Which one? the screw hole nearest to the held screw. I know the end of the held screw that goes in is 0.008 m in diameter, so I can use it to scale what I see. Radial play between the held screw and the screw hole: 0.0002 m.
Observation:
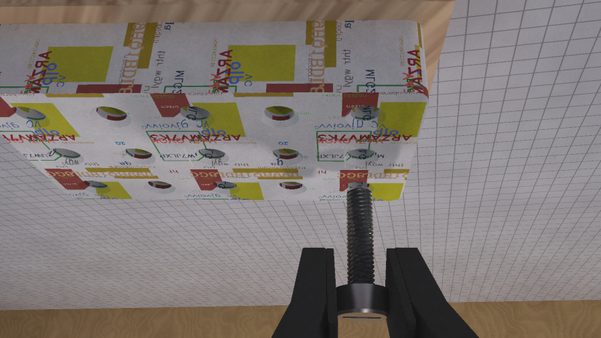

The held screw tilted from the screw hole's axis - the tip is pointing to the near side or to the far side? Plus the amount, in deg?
0.0 deg
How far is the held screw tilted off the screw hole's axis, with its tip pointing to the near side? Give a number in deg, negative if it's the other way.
0.0
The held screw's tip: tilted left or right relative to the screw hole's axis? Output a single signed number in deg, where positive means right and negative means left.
0.0
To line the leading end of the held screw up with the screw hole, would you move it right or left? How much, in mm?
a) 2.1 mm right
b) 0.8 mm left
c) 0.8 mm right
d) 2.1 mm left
c
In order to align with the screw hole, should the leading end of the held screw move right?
yes
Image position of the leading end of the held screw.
(359, 191)
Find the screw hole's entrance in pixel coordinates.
(361, 157)
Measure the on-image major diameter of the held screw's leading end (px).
25 px
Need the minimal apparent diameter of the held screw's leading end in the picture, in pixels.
10 px
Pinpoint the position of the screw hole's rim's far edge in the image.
(361, 163)
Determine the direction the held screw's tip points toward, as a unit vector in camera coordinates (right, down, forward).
[0.03, -0.89, 0.45]
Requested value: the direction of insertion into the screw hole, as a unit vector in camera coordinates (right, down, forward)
[0.03, -0.89, 0.45]
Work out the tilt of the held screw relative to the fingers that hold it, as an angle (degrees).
45.6 deg
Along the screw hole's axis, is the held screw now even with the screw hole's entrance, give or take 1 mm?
no
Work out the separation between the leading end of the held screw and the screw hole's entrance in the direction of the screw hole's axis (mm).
11.2 mm
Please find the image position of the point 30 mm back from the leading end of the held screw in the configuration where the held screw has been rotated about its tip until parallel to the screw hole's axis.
(361, 288)
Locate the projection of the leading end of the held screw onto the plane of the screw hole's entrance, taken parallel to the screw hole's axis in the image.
(358, 158)
